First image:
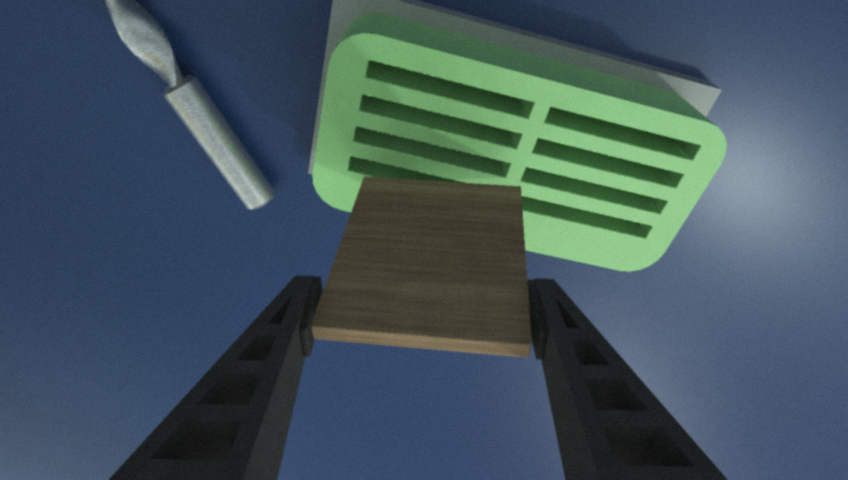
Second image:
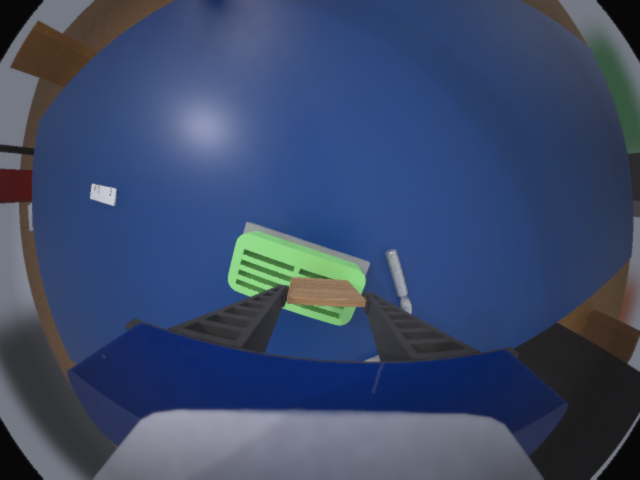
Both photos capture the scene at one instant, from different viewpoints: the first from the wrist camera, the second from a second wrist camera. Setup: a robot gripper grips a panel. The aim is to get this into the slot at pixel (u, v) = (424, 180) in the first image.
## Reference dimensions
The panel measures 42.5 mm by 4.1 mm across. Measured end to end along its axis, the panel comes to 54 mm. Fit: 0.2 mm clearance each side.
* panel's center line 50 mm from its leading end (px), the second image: (326, 300)
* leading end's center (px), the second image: (319, 281)
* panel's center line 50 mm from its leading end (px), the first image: (421, 327)

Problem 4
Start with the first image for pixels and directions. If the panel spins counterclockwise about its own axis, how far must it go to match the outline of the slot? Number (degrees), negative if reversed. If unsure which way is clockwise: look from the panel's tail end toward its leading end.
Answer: -14

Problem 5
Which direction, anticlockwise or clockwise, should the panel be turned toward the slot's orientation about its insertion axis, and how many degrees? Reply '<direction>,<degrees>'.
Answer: clockwise,14
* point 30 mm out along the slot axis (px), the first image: (423, 242)
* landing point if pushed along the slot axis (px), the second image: (319, 279)
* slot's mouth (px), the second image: (325, 279)

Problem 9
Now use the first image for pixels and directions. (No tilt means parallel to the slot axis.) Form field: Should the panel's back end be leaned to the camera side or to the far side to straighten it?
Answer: The back end should be leaned 5° to the camera side.

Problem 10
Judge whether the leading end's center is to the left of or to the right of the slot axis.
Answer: right
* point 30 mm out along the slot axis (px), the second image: (325, 293)
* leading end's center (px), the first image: (441, 187)
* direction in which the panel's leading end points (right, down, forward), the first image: [0.11, -0.64, 0.76]

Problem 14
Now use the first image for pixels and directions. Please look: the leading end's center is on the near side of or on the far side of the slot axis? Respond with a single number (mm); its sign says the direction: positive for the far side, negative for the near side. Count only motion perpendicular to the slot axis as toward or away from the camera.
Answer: 0
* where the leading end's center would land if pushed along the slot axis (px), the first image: (441, 180)
